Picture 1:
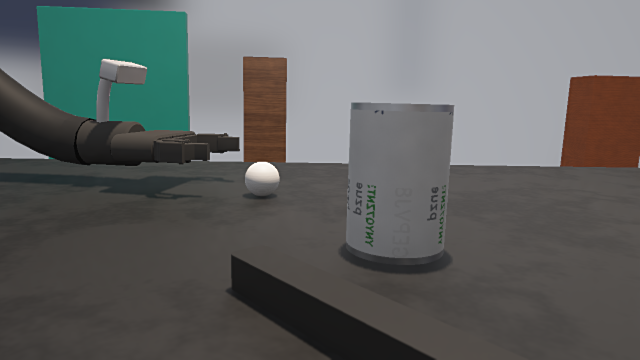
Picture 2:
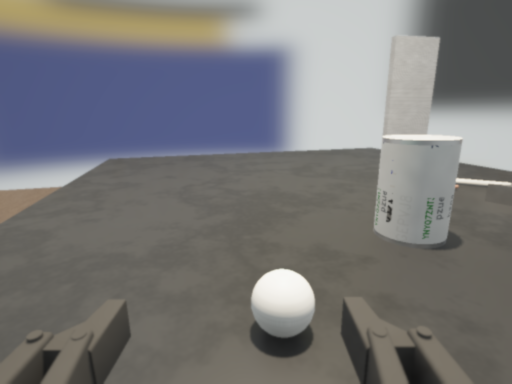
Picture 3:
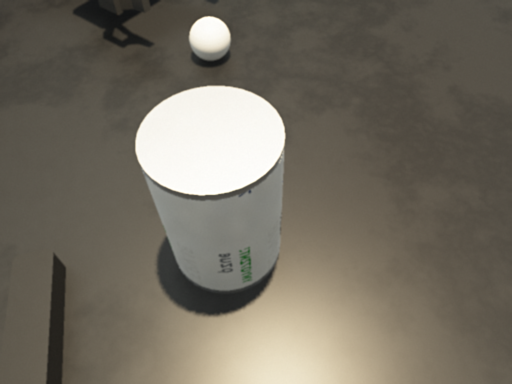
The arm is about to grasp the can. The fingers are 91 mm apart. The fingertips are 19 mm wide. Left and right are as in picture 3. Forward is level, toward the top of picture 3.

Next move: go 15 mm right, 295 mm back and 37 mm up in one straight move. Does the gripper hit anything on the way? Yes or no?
Yes
